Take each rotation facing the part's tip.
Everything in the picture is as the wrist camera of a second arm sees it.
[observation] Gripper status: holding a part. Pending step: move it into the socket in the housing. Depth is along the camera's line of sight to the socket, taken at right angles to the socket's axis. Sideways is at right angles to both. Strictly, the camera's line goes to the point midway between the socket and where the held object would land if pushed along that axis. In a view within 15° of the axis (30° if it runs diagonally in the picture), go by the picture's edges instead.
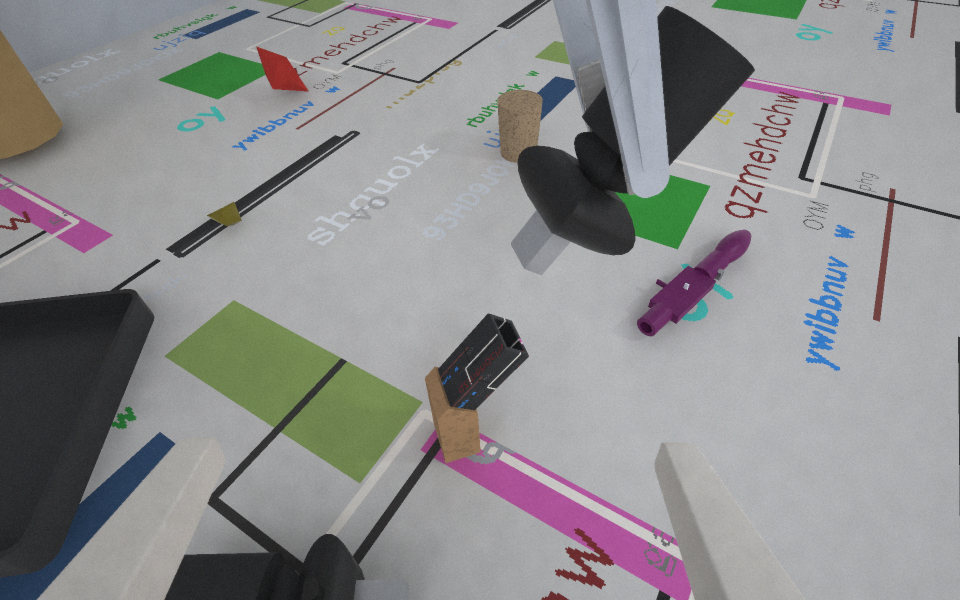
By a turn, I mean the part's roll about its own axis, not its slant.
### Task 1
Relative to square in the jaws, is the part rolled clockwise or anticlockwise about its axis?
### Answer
Clockwise
